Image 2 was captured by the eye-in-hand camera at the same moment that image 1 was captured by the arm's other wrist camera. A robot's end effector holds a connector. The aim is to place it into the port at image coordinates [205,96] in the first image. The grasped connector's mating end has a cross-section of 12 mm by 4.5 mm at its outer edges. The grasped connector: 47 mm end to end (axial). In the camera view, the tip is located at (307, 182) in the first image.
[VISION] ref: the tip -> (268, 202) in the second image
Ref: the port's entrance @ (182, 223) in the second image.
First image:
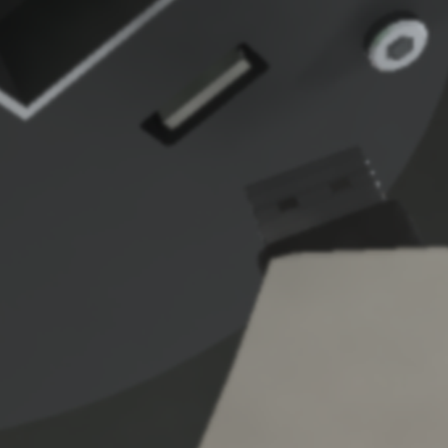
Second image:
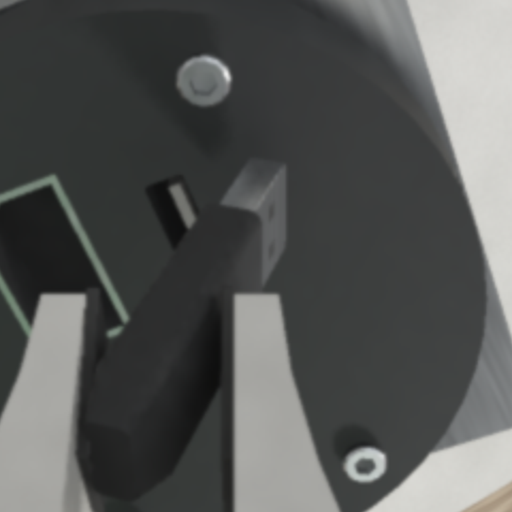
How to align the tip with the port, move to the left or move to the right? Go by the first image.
Left
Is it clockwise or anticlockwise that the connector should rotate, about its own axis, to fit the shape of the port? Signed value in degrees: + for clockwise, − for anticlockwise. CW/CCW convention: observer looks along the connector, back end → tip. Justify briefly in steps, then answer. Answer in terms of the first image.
Across its tip, its midline runs from (249, 204) to (364, 161)
Matched to the port, that would run from (260, 219) to (354, 145)
So it's rolled about 21° clockwise
Final answer: -21
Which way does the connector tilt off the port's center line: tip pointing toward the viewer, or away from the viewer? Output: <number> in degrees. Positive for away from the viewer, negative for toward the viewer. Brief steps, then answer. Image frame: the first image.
If it were straight, the connector would be seen about 54° from end-on
It's seen about 33° from end-on
Its back end leans 54 - 33 = 21° toward the viewer, so its tip points away from the viewer
Final answer: 21
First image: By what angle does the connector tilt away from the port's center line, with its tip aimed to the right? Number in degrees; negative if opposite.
4
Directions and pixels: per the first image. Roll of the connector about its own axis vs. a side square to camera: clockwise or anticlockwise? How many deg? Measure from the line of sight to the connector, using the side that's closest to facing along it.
3° clockwise
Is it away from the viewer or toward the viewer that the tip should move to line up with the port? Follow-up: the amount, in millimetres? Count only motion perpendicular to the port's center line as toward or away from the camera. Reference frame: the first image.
11.3 mm toward
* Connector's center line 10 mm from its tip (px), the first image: (331, 237)
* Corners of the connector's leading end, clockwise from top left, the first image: (242, 185), (358, 142), (370, 179), (256, 221)
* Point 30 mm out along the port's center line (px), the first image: (342, 339)
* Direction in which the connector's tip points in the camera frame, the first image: [-0.31, -0.62, 0.72]
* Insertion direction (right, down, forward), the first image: [-0.47, -0.78, 0.43]
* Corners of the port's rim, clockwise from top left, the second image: (142, 187), (181, 173), (220, 258), (182, 271)
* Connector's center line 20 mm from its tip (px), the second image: (210, 298)
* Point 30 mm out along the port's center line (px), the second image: (175, 351)
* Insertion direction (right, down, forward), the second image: [-0.01, -0.57, 0.82]
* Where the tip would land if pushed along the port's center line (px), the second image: (266, 181)
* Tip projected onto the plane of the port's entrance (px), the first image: (282, 139)
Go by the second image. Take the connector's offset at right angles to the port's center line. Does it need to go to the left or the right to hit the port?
left
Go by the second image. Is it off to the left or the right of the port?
right
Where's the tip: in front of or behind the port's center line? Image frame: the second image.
In front
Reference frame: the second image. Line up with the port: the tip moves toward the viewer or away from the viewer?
Away
